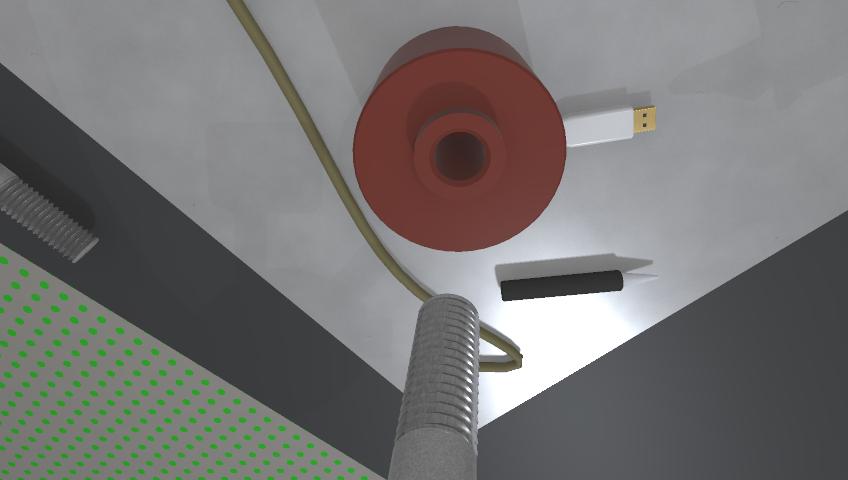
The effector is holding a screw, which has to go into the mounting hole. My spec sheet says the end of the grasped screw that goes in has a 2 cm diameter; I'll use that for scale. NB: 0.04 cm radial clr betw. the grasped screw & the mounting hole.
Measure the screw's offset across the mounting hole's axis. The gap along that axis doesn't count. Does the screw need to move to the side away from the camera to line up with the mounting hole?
No
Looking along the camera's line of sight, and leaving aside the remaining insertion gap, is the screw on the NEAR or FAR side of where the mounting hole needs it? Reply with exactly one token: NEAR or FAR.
FAR
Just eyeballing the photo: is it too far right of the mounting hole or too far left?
It's too far left.
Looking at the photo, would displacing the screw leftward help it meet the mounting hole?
No
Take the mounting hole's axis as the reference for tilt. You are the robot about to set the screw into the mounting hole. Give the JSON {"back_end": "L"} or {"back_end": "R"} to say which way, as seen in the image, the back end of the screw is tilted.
{"back_end": "L"}
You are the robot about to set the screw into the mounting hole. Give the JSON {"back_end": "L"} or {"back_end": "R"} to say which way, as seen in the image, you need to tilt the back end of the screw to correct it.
{"back_end": "R"}
